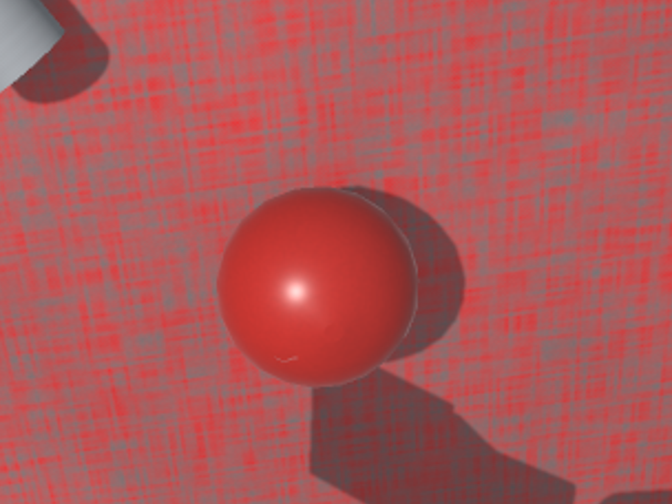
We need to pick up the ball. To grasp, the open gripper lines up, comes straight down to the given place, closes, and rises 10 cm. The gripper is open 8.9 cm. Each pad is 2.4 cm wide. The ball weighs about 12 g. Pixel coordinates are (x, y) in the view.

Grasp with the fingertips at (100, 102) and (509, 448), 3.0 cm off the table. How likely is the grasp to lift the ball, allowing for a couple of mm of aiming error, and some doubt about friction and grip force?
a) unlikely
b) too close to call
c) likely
a
